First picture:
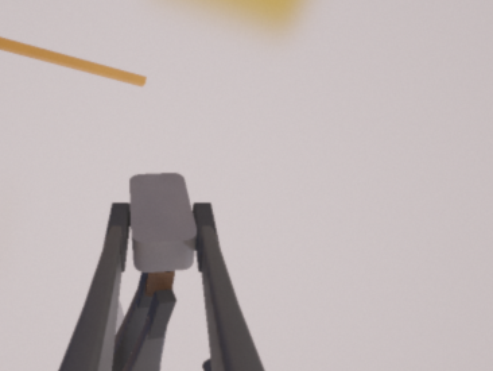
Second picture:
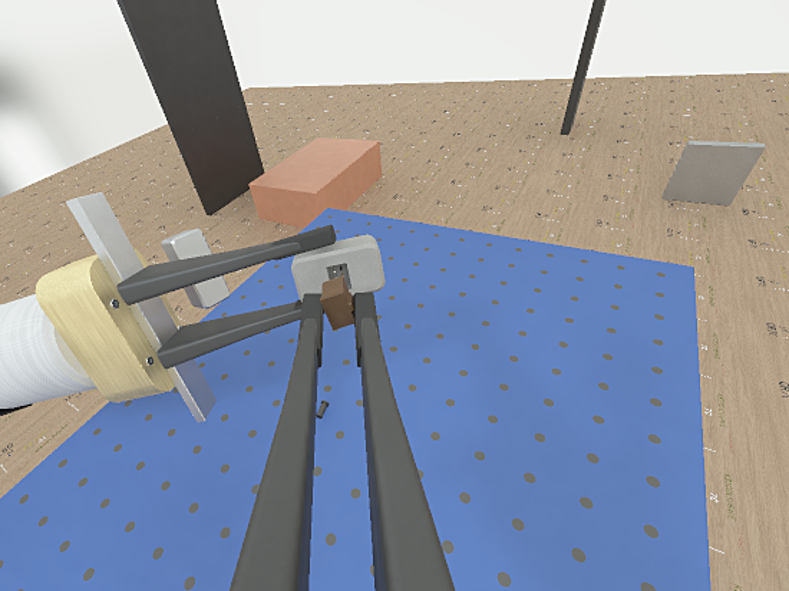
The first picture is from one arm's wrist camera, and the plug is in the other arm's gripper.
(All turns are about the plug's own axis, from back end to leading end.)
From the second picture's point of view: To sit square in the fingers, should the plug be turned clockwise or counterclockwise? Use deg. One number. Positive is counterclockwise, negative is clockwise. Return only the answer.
-20
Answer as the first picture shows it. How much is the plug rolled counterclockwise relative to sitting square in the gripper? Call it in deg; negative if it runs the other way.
-20
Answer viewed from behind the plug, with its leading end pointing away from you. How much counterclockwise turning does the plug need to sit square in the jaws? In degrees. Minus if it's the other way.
-20
